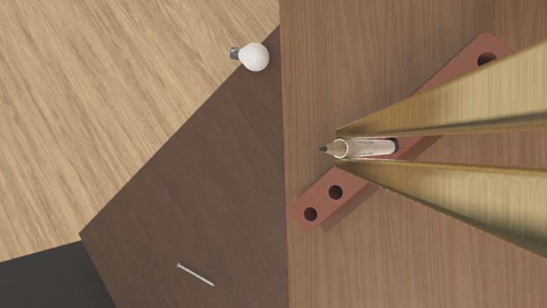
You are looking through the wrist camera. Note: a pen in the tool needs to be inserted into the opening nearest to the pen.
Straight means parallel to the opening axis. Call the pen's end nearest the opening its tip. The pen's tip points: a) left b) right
b
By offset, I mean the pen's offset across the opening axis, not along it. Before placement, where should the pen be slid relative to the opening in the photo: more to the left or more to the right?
It should be slid more to the left.
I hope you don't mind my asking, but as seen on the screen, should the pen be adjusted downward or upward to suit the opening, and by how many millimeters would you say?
Upward, 2 mm
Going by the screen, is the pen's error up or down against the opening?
The error is down on the screen.
